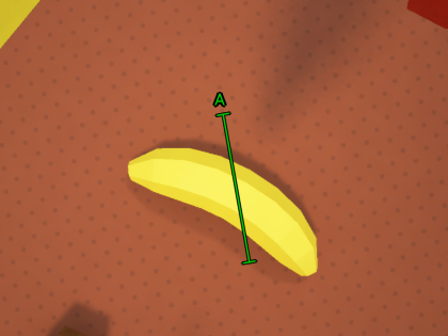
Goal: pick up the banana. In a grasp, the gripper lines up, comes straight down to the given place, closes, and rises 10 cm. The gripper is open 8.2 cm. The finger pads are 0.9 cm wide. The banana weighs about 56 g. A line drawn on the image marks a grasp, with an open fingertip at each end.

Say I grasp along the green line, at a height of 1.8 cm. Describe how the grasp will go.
It slips out of the fingers as they lift.
